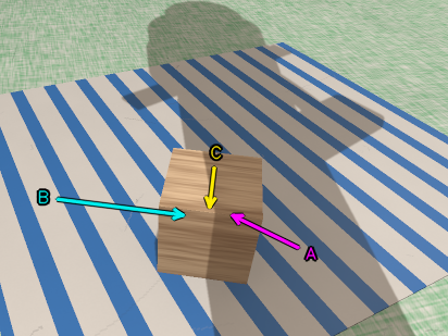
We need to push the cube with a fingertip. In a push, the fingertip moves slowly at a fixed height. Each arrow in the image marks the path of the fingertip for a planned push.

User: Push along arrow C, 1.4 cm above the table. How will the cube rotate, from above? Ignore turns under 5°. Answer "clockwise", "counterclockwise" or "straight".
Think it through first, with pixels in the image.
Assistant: The push goes from [214, 167] to [209, 206].
In the image, it goes mostly down.
The center of mass is at [209, 214]. Projected to the push's height, it's at [208, 220].
The push's line passes through the center of mass.
Pushing down, through the center of mass, slides it with almost no turn.
Answer: straight
